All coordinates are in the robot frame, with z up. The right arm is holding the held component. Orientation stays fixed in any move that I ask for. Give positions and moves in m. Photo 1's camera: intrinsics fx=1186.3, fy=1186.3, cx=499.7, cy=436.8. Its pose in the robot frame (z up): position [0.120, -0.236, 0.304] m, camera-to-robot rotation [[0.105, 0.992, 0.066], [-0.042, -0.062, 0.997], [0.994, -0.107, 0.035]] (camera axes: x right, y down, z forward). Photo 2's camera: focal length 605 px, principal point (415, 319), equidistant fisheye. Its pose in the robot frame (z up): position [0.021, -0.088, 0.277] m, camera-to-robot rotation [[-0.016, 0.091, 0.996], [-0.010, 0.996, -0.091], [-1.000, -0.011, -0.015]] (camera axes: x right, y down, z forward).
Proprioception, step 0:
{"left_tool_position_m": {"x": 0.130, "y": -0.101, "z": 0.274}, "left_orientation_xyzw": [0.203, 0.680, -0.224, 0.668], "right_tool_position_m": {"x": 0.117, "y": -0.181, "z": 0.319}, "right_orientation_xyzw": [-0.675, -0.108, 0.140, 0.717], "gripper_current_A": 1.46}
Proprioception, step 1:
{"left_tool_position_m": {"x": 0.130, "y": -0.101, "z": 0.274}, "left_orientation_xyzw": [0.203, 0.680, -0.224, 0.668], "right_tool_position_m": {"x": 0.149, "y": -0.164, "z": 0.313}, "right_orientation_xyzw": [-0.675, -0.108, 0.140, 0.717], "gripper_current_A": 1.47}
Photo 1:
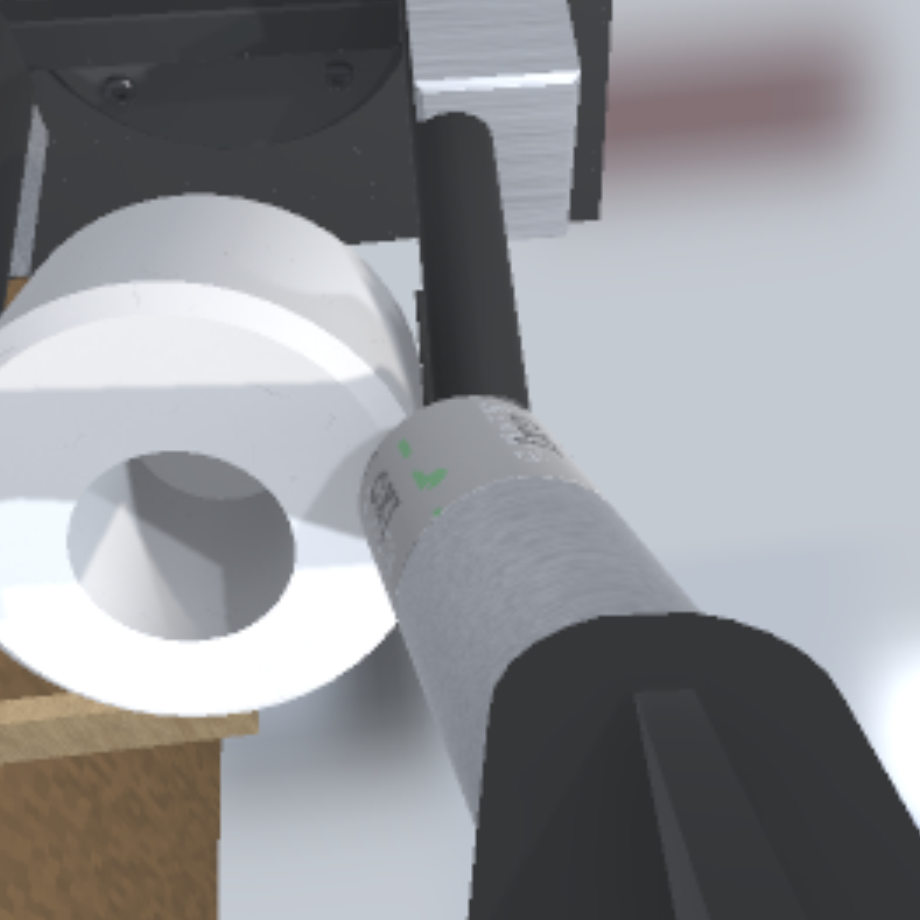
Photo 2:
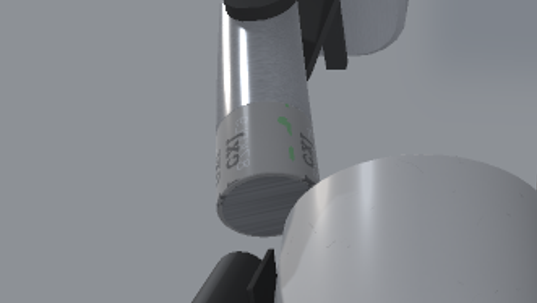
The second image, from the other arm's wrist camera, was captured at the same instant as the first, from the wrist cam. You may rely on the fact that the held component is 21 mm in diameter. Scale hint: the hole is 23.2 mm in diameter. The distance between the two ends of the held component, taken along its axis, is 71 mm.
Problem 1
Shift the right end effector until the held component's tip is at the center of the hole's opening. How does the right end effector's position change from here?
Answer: {"x": 0.003, "y": 0.007, "z": -0.030}
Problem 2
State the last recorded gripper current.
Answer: 1.47 A
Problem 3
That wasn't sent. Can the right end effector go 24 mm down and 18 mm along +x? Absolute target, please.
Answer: {"x": 0.167, "y": -0.164, "z": 0.289}
